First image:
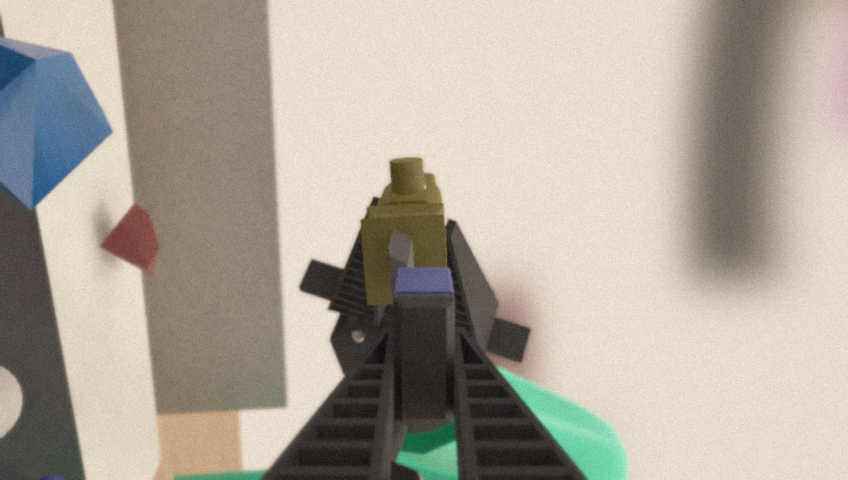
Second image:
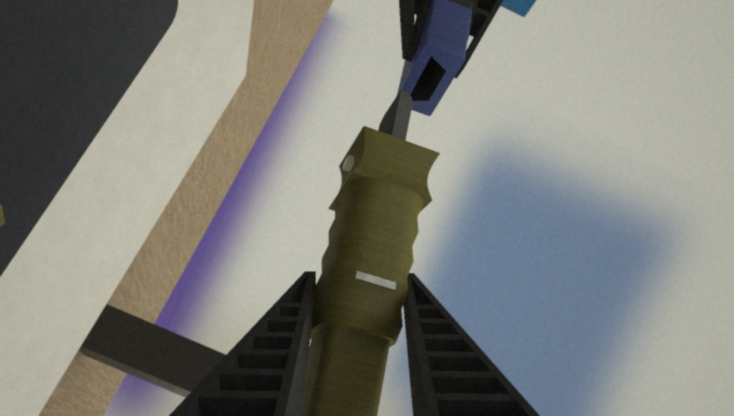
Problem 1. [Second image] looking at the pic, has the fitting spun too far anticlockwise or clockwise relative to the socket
clockwise

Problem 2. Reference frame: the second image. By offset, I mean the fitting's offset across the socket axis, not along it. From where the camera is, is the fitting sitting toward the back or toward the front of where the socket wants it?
back

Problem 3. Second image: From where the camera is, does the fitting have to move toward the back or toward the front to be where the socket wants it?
front

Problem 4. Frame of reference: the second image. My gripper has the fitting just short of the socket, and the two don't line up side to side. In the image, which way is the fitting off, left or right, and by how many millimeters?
Left, 6 mm

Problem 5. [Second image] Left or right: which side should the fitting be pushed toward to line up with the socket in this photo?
right

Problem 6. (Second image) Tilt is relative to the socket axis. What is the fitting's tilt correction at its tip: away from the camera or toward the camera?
The tip needs 5° away from the camera.

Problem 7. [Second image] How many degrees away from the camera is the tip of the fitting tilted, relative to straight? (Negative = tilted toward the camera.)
-5°
